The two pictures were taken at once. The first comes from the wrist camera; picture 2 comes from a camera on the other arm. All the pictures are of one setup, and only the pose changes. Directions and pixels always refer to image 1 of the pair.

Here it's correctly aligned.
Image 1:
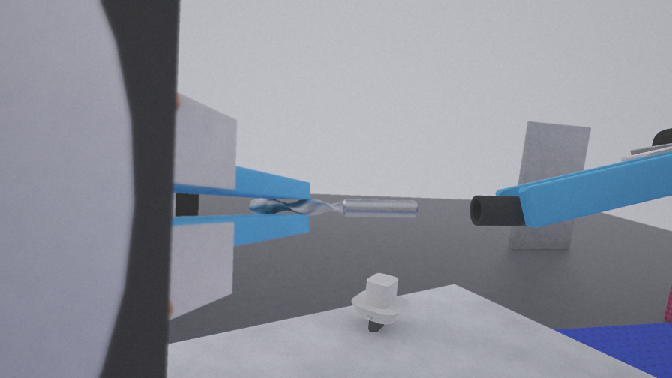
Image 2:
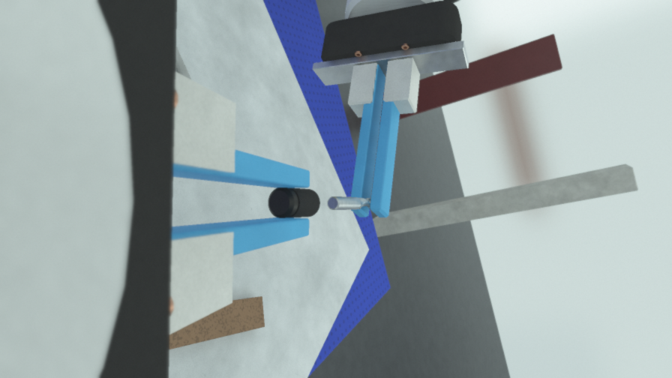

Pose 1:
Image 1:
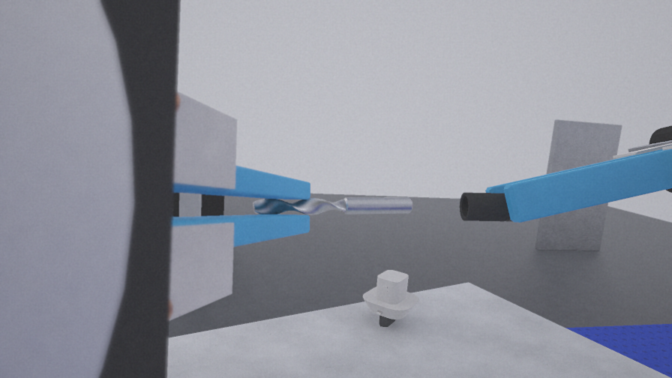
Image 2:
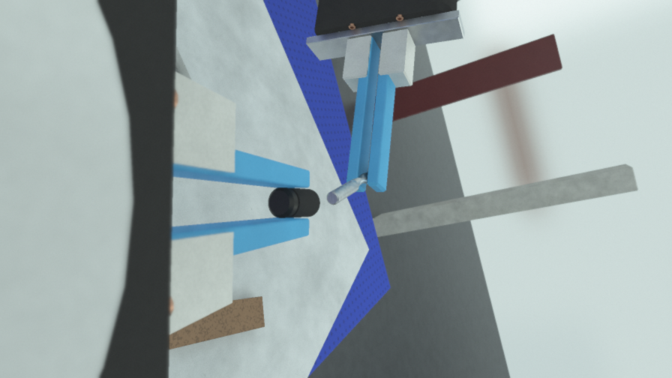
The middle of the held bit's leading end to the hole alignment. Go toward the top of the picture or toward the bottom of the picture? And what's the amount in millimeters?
0.1 mm down

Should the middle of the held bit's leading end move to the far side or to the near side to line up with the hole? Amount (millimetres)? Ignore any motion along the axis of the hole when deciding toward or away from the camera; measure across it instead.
2.4 mm to the far side
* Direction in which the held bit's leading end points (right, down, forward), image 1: [0.95, 0.00, 0.30]

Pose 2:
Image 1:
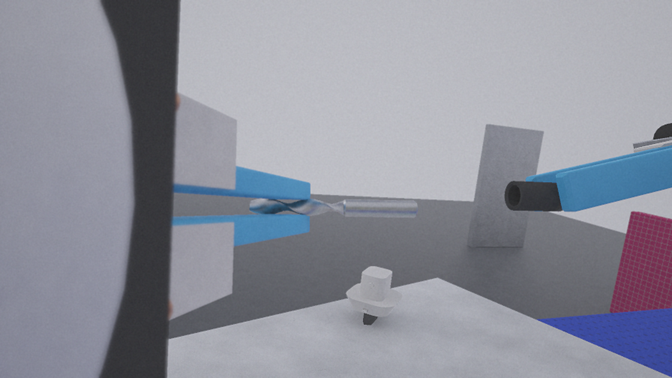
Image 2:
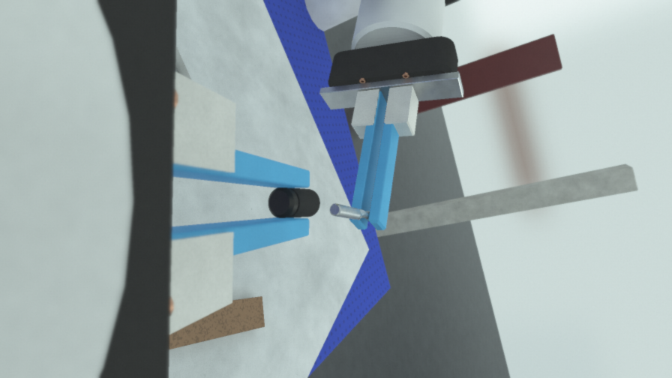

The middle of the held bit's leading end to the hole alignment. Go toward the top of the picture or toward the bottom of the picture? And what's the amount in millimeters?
7.1 mm up

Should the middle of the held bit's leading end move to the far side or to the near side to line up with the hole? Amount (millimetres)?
3.5 mm to the near side
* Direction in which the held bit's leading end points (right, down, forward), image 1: [0.99, 0.02, 0.10]

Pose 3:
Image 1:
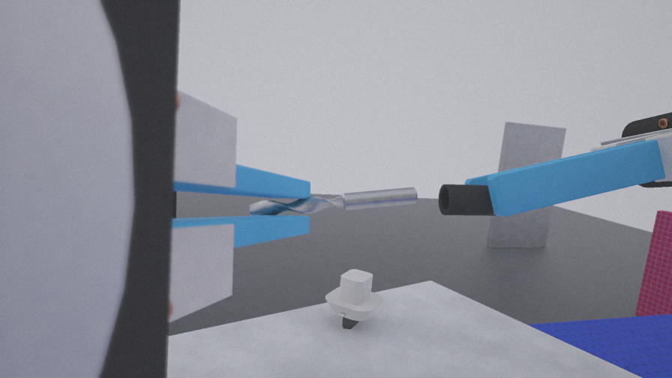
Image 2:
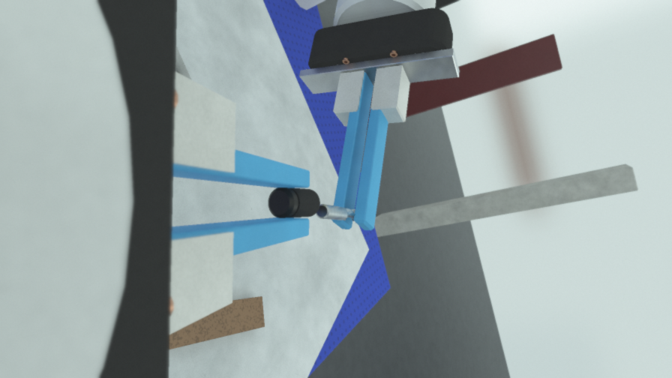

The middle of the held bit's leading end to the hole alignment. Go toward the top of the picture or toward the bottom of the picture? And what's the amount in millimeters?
1.5 mm down

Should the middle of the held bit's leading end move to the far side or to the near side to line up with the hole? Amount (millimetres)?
4.0 mm to the near side
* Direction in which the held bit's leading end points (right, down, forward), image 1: [0.99, -0.09, 0.09]

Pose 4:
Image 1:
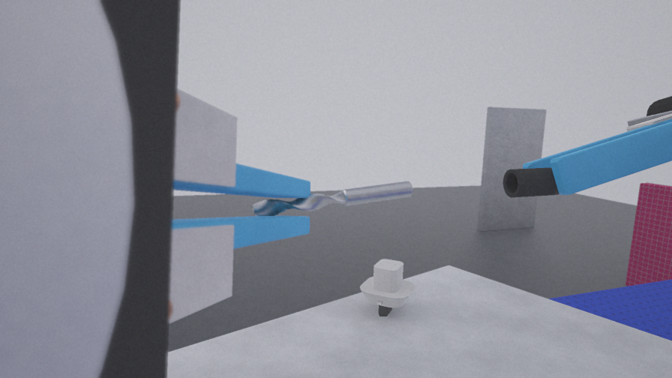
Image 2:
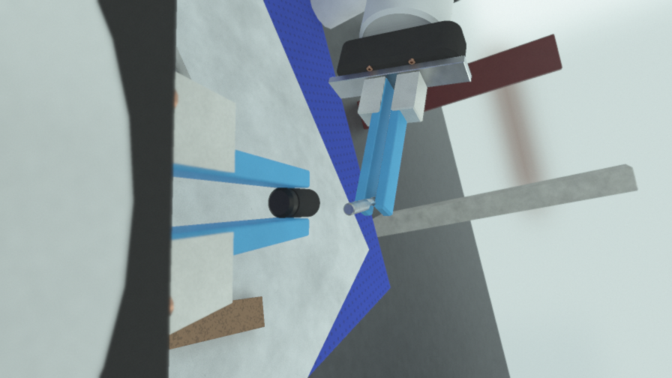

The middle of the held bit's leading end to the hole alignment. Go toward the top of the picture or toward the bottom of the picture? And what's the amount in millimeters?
0.1 mm up

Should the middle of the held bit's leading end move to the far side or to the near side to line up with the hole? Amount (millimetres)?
3.4 mm to the near side
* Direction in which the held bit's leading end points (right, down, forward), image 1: [0.96, -0.13, 0.26]
